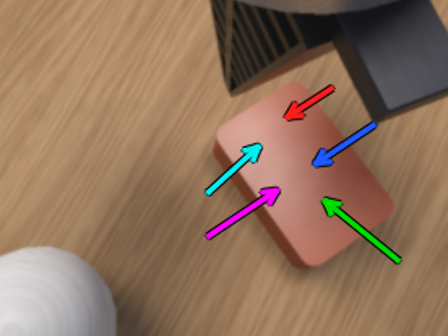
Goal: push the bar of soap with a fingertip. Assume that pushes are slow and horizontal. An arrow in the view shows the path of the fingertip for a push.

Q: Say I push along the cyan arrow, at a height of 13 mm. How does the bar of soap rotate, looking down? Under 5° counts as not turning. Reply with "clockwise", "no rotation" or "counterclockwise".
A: clockwise
